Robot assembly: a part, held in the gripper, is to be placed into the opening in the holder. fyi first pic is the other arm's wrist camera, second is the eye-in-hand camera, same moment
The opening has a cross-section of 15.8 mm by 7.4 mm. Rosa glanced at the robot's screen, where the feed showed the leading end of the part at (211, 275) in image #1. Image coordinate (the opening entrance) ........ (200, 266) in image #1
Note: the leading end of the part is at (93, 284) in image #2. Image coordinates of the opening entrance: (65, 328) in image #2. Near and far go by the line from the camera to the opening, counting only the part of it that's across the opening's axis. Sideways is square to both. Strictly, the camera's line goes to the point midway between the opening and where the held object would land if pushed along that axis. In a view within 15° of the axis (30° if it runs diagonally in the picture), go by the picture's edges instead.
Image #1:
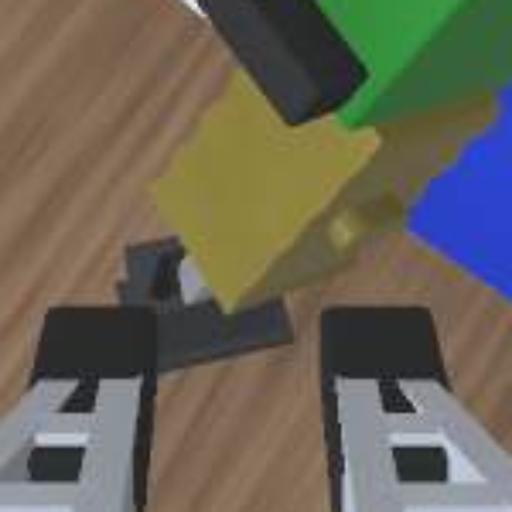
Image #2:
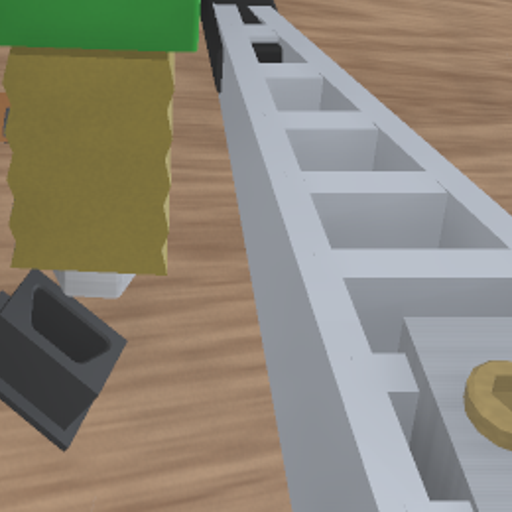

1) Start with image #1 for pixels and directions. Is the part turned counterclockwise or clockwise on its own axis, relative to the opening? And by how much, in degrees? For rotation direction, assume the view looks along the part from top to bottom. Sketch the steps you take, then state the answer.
Across its bottom, its midline runs from (200, 257) to (222, 292)
Matched to the opening, that would run from (206, 257) to (216, 293)
So it's rolled about 20° counterclockwise
=> 20 degrees counterclockwise
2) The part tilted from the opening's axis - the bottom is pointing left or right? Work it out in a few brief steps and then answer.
Bottom at (211, 275)
50 mm back along its center line: (399, 61)
If it were straight, that would be at (199, 64)
The difference has a component of 203.3 px right
At about 8.42 px/mm, that's 203.3 / 8.42 = 24.1 mm
Its top leans asin(24.1 / 50) = 29° that way, so its bottom points left
=> left
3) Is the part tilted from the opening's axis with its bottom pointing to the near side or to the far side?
near side
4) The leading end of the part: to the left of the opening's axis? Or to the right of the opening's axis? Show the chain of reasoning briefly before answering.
Bottom at (211, 275), opening at (200, 266)
Gap along the axis ≈ 6.6 mm
Pushed straight in, it lands at (212, 297)
Its miss has a component of 10.3 px right
Scale that way ≈ 6.86 px/mm
Offset = 10.3 / 6.86 = 1.5 mm
=> right
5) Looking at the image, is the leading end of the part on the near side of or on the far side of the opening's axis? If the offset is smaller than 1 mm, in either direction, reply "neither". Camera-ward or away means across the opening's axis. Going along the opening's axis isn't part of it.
near side
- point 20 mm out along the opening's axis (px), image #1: (195, 194)
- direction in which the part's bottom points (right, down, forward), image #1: [-0.46, 0.53, 0.71]
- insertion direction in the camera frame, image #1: [0.01, 0.50, 0.86]
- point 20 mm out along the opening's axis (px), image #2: (118, 266)
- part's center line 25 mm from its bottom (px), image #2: (93, 163)
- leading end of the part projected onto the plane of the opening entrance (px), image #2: (76, 303)
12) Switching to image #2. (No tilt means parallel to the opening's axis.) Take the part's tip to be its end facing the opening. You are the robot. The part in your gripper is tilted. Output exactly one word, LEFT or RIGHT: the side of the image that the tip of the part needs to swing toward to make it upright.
LEFT
